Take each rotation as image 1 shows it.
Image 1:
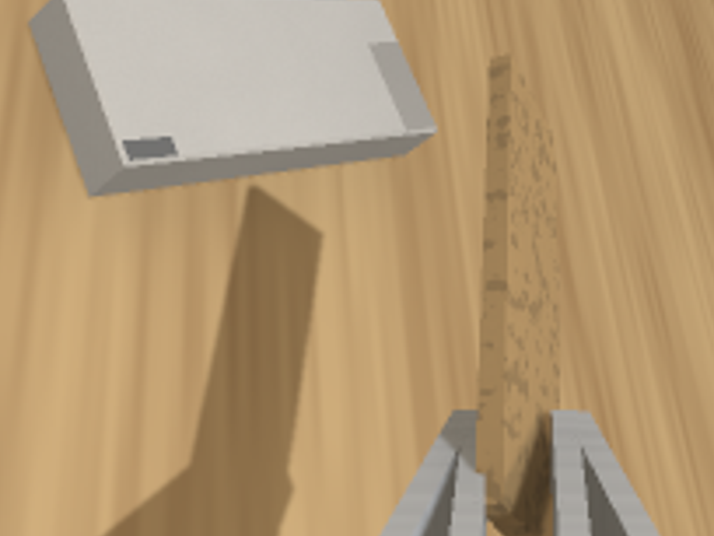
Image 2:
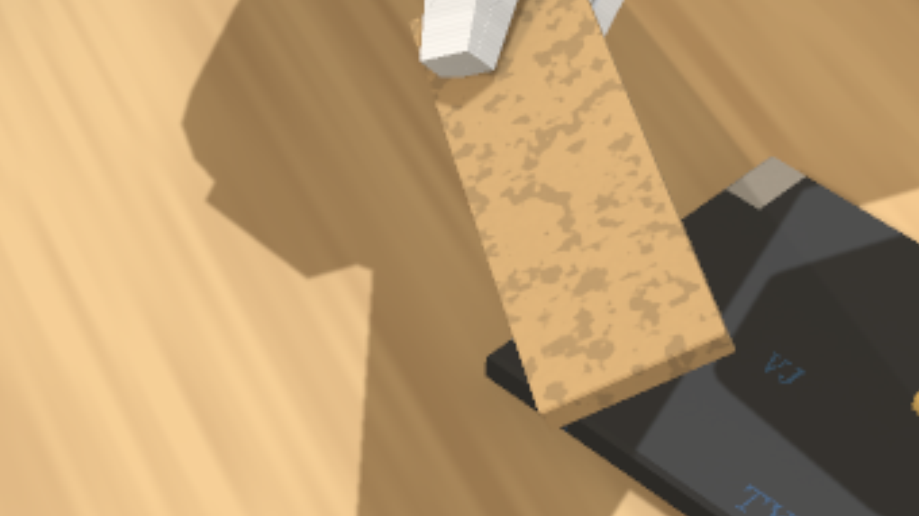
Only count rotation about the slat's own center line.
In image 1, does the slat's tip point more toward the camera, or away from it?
Away

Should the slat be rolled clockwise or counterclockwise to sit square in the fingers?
Clockwise

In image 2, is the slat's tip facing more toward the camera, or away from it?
Toward

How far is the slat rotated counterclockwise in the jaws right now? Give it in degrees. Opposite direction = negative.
20
